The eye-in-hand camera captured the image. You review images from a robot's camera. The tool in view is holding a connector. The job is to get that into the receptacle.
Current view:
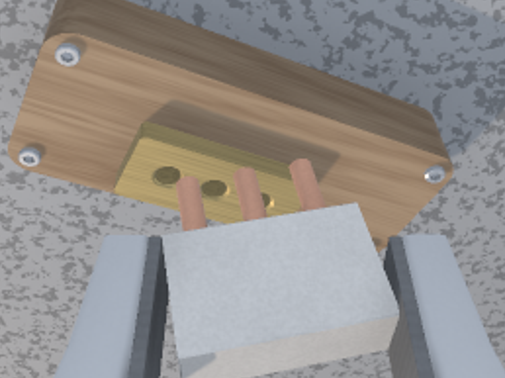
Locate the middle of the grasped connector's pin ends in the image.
(244, 174)
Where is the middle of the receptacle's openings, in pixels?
(214, 190)
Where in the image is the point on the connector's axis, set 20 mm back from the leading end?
(265, 256)
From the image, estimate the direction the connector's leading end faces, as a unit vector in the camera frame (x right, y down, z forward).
[-0.20, -0.68, 0.70]
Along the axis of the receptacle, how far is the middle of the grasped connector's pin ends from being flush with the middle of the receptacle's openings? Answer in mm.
12.8 mm
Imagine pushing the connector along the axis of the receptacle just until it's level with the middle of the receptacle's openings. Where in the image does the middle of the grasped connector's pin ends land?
(241, 132)
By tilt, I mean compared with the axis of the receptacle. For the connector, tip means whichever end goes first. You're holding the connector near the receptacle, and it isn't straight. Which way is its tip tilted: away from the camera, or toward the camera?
toward
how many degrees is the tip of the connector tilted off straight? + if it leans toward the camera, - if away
+4°
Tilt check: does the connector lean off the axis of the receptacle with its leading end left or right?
left
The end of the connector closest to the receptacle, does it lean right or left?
It leans left.
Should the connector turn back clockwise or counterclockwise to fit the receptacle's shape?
clockwise
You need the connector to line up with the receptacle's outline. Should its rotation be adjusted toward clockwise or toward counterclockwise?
It should be adjusted toward clockwise.
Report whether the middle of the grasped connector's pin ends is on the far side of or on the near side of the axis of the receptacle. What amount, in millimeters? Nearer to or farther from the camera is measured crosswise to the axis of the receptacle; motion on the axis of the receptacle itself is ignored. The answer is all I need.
near side, 18.9 mm
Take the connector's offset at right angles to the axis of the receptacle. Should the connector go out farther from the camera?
Yes
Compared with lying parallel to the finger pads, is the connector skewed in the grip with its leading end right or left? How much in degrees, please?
left, 12°
